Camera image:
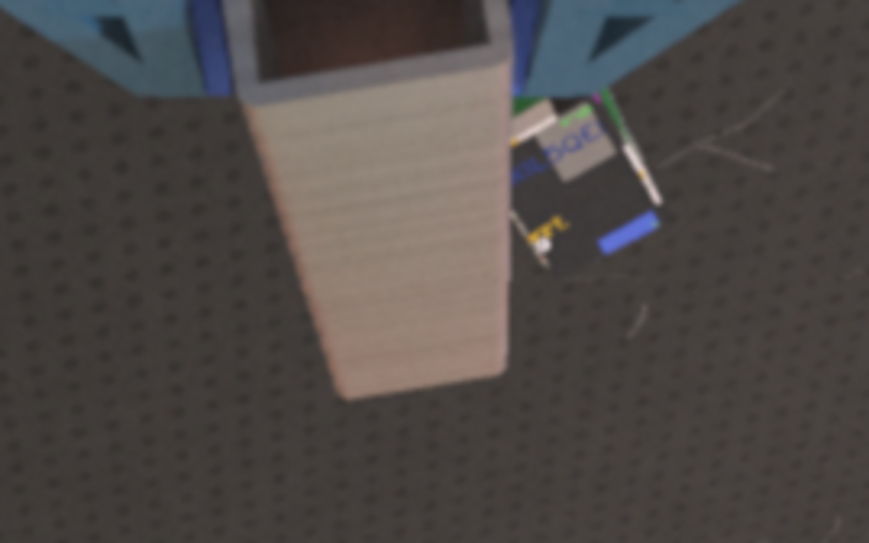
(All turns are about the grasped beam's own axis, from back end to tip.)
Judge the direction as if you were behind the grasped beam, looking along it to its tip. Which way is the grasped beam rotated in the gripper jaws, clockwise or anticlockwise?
Anticlockwise
